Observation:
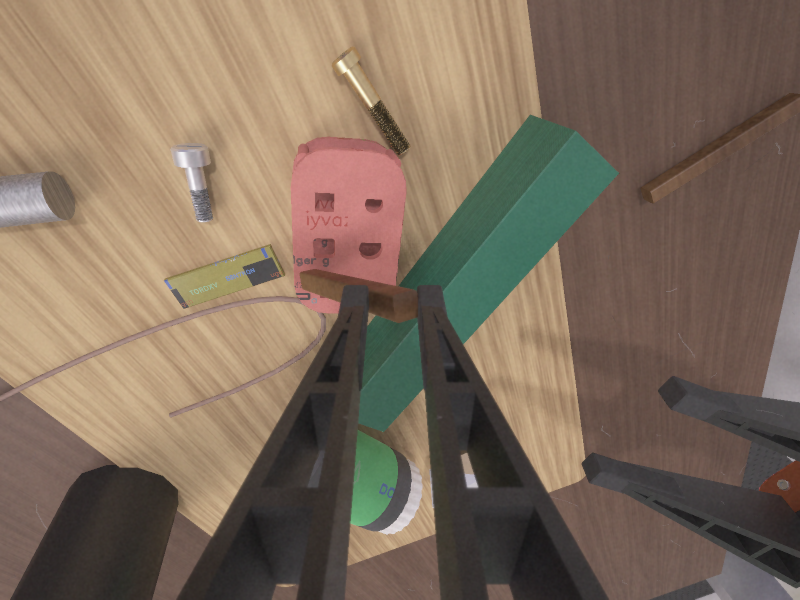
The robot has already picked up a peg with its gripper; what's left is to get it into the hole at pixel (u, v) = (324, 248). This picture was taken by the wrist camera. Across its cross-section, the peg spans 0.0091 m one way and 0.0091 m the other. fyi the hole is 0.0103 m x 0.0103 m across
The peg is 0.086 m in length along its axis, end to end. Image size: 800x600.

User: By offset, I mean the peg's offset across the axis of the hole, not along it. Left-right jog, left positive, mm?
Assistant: -7.5 mm
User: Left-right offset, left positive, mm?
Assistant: 7.5 mm
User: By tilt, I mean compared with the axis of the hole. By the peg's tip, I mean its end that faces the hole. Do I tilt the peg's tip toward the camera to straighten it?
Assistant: Yes.
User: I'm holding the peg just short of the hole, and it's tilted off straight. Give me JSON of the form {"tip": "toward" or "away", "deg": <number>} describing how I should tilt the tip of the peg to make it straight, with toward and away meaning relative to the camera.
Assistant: {"tip": "toward", "deg": 23}
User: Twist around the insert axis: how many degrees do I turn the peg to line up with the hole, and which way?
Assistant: 6°, clockwise
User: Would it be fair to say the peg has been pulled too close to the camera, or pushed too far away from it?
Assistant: pushed
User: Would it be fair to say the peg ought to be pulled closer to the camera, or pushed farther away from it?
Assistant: pulled
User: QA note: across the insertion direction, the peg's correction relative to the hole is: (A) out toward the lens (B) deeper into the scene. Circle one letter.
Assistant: A
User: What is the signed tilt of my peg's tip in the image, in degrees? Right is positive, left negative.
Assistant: -21°
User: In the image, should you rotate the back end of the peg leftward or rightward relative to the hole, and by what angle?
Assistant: Leftward, 21°
